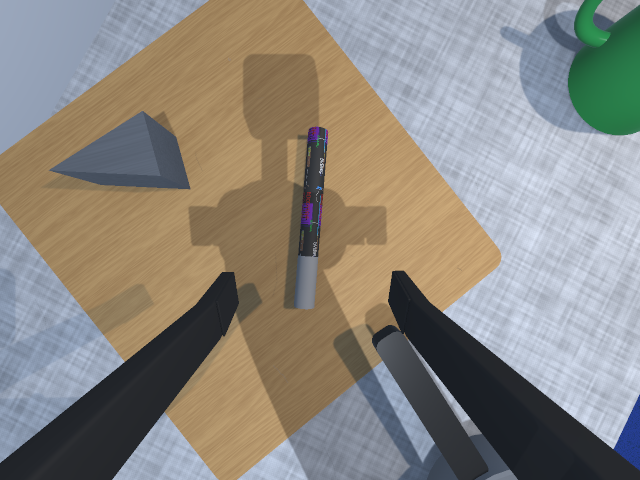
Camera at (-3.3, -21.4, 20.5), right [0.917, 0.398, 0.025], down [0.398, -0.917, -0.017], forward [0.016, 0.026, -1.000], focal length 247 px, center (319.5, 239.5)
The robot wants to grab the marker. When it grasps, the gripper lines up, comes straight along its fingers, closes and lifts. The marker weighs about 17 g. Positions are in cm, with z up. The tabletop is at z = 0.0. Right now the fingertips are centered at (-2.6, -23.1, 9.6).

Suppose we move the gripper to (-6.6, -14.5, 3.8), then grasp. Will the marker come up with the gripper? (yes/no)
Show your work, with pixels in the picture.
Open fingertips: (259, 131) and (358, 132)
Their height above the table: 3.8 cm
Way in: clear.
Between the pads: nothing. They close 2.1 cm short of it.
Answer: no

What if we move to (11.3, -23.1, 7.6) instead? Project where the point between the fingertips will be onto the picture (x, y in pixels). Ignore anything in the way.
(554, 384)

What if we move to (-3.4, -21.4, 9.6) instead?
(312, 245)
